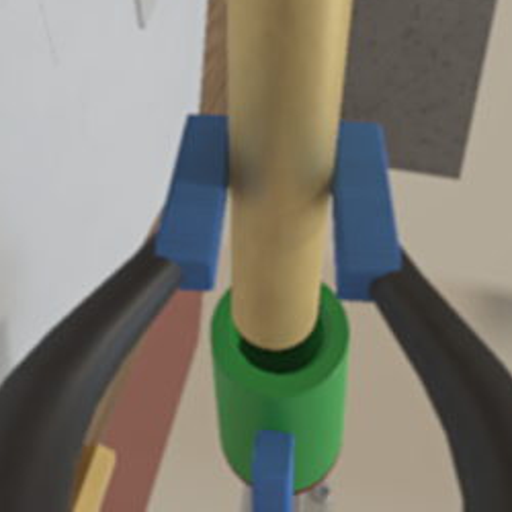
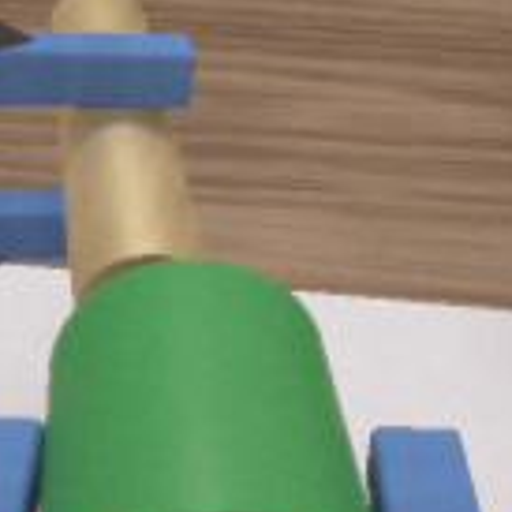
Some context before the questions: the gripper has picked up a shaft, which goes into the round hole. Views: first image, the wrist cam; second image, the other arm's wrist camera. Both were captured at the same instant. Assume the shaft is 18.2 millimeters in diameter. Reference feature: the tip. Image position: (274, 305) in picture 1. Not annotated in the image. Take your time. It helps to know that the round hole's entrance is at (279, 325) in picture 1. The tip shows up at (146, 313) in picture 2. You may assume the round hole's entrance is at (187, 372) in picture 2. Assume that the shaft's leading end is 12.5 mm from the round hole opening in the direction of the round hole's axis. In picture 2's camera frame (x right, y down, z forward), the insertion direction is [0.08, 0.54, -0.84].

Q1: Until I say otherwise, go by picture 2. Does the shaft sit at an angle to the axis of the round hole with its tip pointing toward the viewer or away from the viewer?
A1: away
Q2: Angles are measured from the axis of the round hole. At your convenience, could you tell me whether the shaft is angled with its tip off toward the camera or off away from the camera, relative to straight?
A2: Away
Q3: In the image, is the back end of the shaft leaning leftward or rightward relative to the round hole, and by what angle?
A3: Leftward, 4°
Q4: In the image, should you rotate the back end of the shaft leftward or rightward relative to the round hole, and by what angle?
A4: Rightward, 4°
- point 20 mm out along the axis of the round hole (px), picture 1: (278, 264)
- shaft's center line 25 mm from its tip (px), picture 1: (278, 227)
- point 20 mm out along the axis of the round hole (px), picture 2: (177, 275)
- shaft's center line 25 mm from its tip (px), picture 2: (128, 204)
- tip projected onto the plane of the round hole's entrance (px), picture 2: (150, 377)
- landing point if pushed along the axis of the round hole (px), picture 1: (275, 343)
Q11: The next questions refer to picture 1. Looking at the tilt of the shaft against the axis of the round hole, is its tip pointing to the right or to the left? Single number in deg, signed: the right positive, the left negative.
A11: -2
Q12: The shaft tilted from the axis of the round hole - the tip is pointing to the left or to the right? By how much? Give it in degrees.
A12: 2° left
